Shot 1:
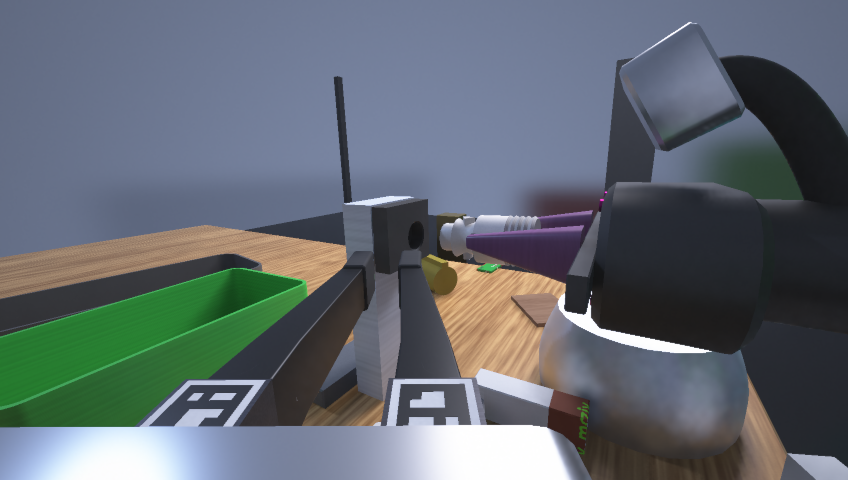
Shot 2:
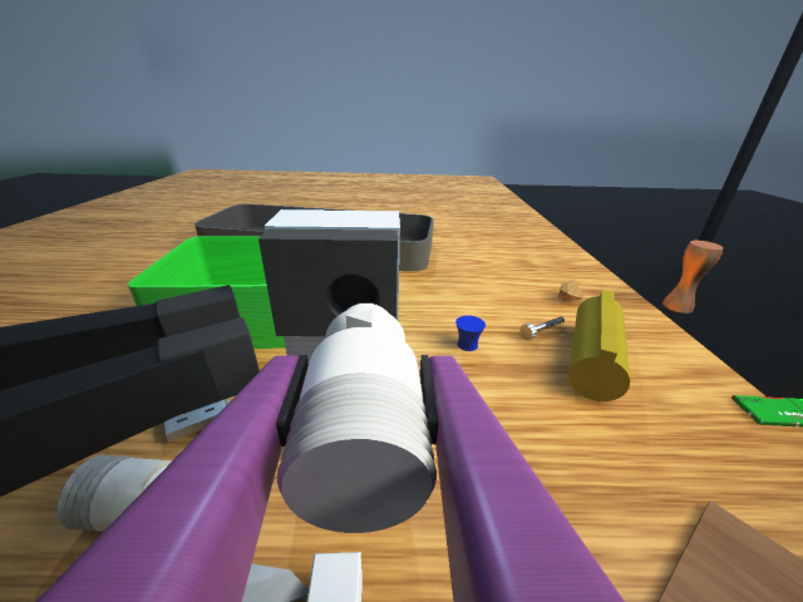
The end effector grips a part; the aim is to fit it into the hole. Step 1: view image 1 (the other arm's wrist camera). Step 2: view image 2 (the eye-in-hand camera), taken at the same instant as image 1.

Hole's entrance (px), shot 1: (416, 236)
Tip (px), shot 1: (445, 236)
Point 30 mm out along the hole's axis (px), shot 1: (464, 240)
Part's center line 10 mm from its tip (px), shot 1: (461, 237)
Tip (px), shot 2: (366, 325)
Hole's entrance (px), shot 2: (352, 298)
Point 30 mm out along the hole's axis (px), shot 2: (341, 357)
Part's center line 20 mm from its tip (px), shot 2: (363, 371)
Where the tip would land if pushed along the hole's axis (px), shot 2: (369, 298)
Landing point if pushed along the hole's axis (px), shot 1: (421, 234)
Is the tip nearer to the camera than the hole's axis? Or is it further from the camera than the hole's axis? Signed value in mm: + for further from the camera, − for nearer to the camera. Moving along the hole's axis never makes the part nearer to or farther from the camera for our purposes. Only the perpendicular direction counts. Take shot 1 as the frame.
5.0
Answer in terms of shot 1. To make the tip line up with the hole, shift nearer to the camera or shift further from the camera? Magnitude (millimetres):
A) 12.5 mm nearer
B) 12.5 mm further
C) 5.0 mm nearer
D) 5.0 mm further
C
